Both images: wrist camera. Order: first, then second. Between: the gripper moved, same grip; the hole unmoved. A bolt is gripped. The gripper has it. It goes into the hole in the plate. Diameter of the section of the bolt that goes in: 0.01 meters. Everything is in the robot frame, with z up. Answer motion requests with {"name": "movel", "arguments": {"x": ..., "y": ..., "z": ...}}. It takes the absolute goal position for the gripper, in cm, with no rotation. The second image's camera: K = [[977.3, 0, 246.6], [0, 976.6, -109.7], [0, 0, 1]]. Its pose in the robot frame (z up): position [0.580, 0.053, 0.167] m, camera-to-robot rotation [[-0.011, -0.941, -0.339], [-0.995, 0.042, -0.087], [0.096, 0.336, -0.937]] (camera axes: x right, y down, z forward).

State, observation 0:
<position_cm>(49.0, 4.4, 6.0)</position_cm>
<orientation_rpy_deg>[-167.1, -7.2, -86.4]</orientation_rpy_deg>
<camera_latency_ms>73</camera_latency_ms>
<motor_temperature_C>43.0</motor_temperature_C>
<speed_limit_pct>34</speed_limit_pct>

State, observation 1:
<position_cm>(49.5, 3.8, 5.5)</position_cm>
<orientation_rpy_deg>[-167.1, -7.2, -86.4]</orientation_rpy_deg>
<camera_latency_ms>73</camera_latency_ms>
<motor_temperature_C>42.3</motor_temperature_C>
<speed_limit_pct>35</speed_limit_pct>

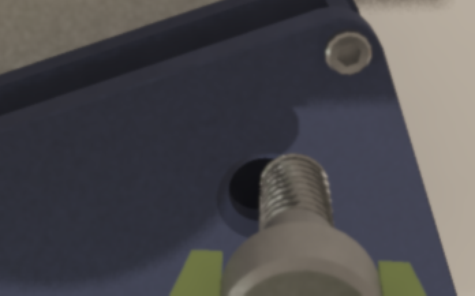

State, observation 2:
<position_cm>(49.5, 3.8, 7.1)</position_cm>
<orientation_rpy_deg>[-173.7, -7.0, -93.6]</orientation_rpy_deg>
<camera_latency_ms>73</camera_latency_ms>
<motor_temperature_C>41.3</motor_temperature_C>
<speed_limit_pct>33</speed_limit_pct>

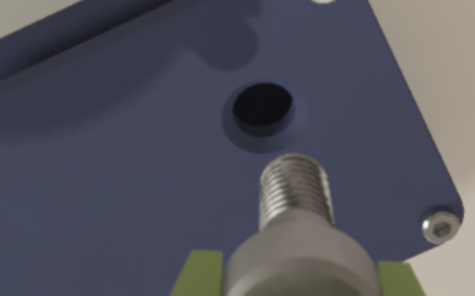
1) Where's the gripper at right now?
(49.5, 3.8, 7.1)
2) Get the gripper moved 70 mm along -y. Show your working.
Now at (49.5, 3.8, 7.1)
Move by (0.0, -7.0, 0.0)
x: 49.5 + 0.0 = 49.5
y: 3.8 - 7.0 = -3.2
z: 7.1 + 0.0 = 7.1
Answer: {"name": "movel", "arguments": {"x": 49.5, "y": -3.2, "z": 7.1}}
